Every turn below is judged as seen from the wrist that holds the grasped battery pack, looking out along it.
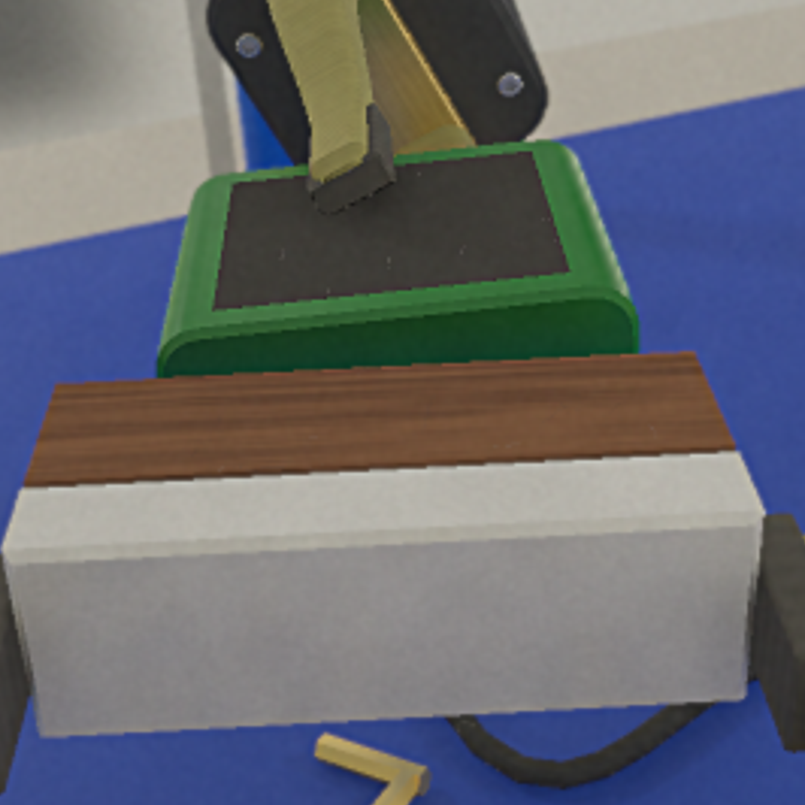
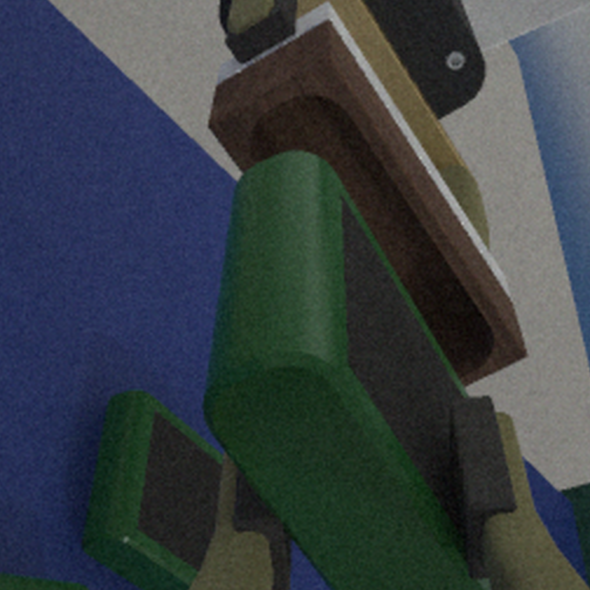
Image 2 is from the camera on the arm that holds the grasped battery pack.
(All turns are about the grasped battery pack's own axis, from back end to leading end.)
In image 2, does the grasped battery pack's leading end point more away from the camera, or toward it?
Away

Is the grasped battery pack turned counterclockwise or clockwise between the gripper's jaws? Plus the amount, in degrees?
Counterclockwise, 24°
